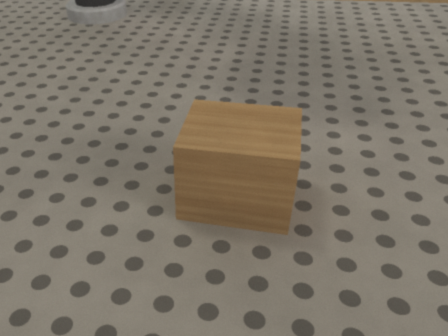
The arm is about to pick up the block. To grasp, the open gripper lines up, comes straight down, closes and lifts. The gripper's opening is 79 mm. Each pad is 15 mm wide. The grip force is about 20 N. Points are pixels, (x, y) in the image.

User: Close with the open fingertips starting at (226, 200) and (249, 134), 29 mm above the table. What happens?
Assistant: It's held firmly, and lifts cleanly.
